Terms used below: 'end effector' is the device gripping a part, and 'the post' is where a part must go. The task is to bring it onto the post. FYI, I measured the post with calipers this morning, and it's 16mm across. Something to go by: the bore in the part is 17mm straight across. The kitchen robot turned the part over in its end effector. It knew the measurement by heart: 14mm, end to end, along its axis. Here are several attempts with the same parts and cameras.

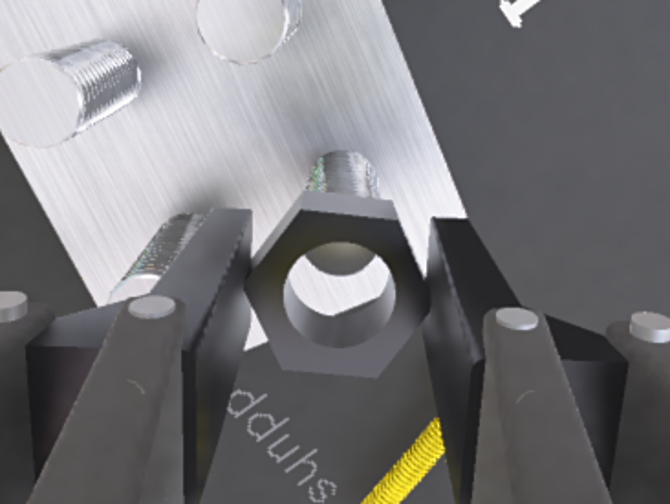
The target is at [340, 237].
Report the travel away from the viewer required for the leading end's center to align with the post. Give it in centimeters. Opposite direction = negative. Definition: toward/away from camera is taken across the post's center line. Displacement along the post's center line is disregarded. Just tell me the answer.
-0.22
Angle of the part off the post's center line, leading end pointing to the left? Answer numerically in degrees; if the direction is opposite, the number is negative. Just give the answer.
1
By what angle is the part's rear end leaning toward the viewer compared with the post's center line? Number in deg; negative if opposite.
3
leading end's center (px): [339, 268]
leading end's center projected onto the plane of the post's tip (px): [340, 249]
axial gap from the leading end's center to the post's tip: 0.98 cm

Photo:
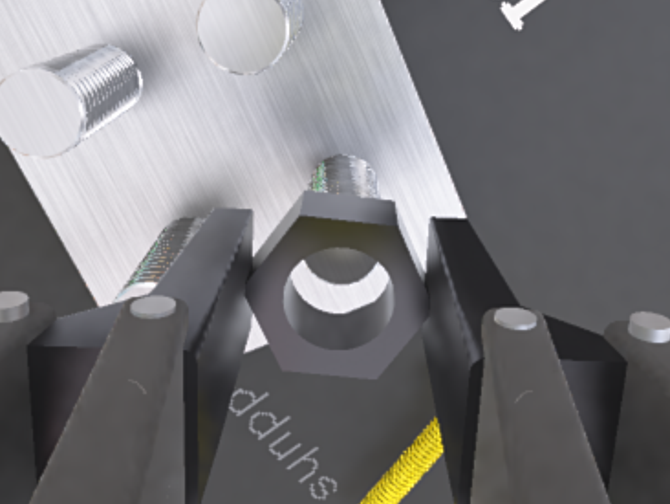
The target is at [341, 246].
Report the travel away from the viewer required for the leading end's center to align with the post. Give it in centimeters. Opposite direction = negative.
0.00
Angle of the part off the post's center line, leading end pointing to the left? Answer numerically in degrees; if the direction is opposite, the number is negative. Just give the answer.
0
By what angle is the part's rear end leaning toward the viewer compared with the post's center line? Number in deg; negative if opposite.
0
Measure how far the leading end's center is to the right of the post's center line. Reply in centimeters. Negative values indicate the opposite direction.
0.00
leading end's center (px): [340, 267]
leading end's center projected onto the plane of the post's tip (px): [341, 246]
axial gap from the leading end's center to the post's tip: 1.00 cm

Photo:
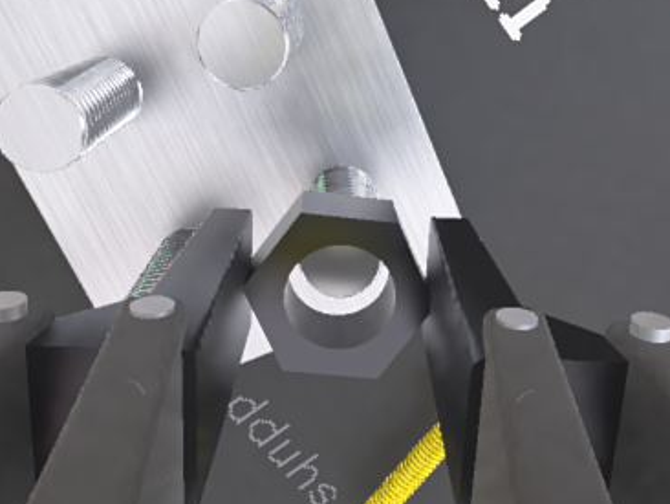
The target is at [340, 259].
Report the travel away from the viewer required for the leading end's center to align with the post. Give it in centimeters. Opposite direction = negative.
0.26
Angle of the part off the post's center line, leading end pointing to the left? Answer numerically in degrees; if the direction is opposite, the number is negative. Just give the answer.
2
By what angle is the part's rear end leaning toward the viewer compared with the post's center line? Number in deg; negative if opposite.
2
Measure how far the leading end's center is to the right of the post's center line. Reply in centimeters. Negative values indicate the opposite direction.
-0.02
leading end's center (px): [338, 267]
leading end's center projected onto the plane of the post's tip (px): [339, 246]
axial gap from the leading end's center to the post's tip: 1.04 cm

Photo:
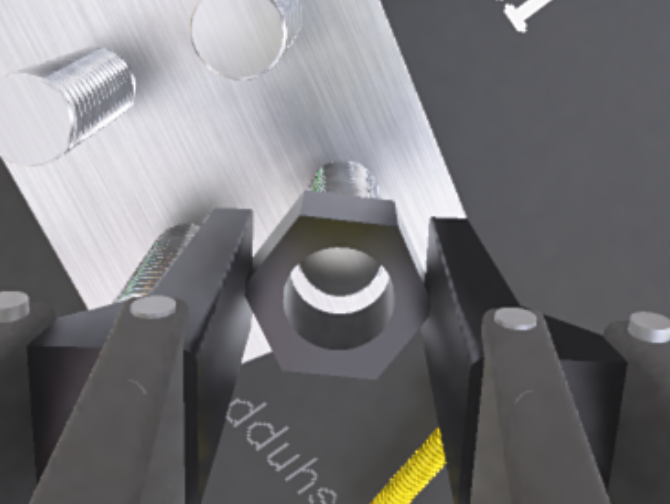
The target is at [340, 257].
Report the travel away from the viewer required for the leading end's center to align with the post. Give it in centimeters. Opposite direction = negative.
0.02
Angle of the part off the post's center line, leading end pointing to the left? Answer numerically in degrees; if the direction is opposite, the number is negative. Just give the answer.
0
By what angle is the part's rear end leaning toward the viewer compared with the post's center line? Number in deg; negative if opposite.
0
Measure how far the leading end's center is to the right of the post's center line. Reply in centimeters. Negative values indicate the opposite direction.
0.01
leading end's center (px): [340, 267]
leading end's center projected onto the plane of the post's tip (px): [340, 256]
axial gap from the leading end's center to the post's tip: 0.51 cm

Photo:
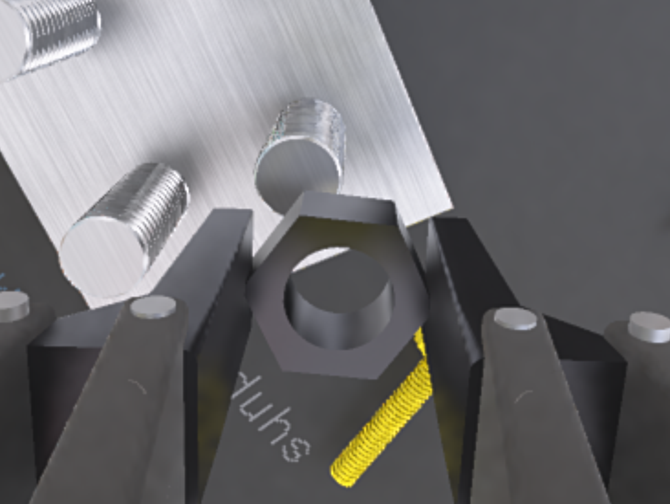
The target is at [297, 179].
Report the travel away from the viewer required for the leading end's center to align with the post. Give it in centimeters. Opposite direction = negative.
-1.15
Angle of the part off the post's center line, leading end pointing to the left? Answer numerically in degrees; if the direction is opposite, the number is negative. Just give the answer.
0
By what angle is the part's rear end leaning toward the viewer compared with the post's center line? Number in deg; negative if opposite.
0
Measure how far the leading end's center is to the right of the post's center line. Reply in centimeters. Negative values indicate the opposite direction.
0.92
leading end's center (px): [340, 267]
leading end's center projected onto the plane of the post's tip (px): [341, 246]
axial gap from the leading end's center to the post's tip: 0.99 cm

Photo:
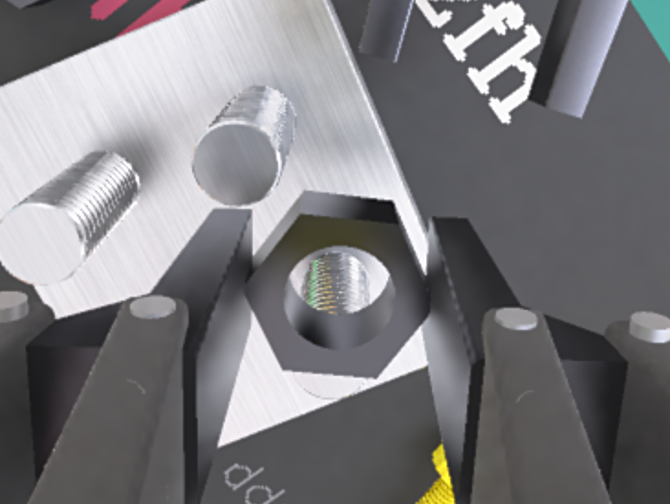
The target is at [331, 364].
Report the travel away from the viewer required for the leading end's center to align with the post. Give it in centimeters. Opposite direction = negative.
2.31
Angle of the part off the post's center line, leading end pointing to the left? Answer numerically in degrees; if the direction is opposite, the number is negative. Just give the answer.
1
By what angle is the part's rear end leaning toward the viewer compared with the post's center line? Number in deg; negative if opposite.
1
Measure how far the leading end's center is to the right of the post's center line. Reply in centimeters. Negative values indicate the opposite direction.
0.05
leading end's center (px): [339, 267]
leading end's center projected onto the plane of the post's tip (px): [340, 248]
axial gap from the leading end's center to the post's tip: 0.93 cm
